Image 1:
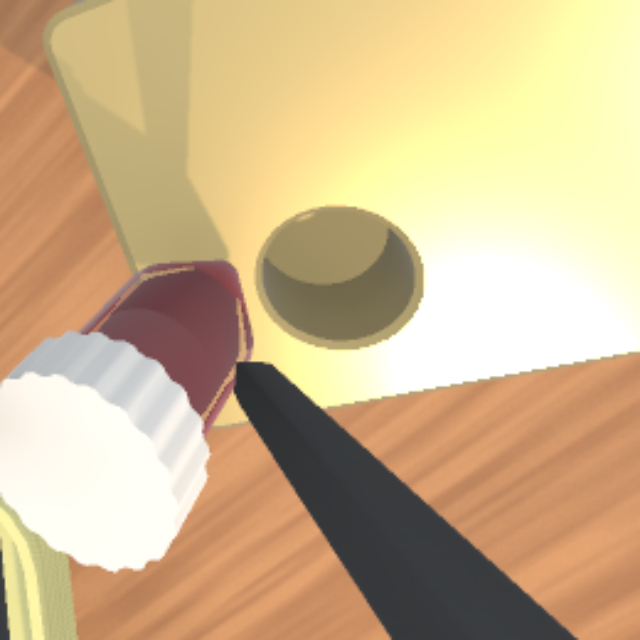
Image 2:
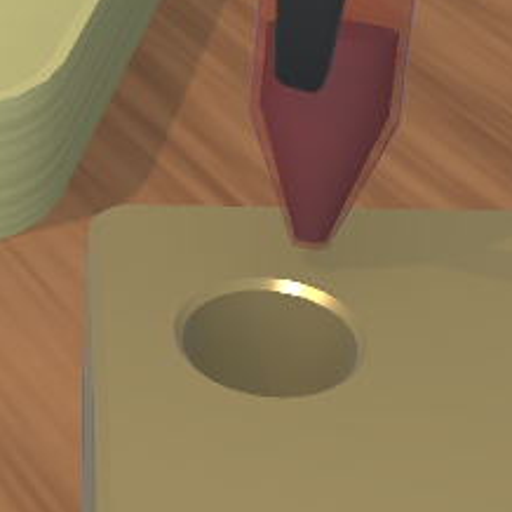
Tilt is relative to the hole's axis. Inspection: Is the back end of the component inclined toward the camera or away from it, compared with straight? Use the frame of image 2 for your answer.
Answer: The back end is inclined 19° away from the camera.

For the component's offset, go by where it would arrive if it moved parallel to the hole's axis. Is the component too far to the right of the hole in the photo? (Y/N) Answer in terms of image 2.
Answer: Y

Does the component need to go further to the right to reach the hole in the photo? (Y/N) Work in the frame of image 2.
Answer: N

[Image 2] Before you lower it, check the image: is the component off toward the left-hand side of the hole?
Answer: No

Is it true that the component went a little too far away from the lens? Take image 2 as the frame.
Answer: Yes

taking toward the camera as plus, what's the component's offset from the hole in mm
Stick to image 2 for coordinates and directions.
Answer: -16.1 mm

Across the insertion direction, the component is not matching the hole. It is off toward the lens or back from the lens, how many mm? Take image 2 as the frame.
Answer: Back from the lens, 16.1 mm.
